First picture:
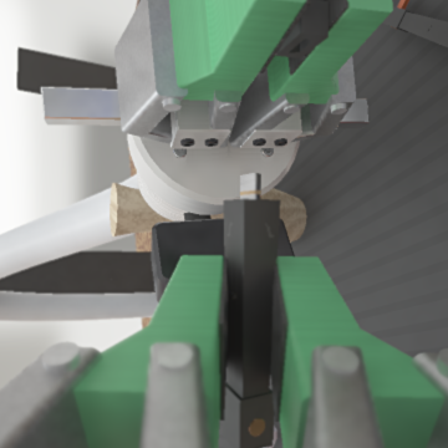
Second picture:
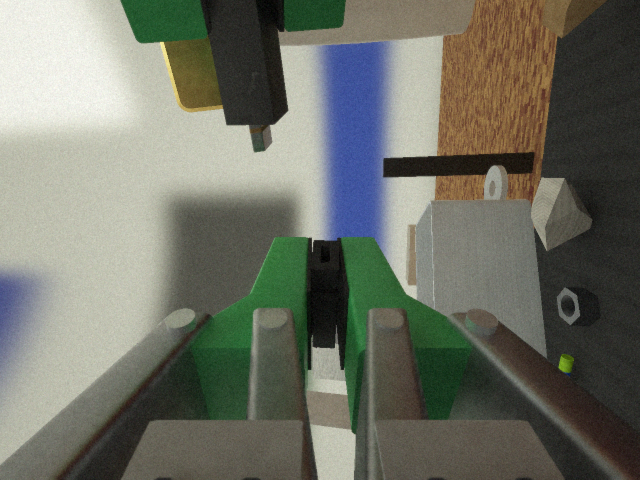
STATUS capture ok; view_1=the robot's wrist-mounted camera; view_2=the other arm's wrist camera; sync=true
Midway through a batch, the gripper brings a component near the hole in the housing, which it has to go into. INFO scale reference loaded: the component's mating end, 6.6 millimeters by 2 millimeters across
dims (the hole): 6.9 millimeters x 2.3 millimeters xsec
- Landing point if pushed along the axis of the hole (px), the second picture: [275, 252]
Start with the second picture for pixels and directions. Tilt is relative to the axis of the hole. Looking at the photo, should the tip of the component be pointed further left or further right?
It should be pointed further left.
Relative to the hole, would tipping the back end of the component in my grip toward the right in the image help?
Yes
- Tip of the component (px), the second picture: [264, 146]
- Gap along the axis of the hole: 25.9 mm
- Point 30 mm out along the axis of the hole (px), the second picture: [327, 124]
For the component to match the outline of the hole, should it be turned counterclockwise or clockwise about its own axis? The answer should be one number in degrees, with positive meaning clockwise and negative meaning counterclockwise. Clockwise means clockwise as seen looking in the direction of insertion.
-6.5
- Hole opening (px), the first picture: [300, 46]
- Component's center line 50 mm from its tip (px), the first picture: [247, 400]
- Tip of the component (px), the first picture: [251, 174]
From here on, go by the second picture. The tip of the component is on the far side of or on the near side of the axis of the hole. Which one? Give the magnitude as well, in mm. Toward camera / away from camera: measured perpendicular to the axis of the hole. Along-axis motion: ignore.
Far side, 1.4 mm
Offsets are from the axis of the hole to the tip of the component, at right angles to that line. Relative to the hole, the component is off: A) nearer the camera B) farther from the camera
B
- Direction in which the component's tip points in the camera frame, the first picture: [0.01, -0.99, -0.13]
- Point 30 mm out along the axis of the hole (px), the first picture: [302, 192]
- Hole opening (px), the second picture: [325, 254]
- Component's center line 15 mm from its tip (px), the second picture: [248, 53]
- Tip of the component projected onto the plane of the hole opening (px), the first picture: [247, 40]
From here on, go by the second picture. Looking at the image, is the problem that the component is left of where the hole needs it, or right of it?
It's left of it.
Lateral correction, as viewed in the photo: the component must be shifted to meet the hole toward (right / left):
Right
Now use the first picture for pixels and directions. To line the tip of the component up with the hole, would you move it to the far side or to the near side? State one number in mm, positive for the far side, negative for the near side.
5.3
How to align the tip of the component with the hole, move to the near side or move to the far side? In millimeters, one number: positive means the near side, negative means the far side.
-5.3
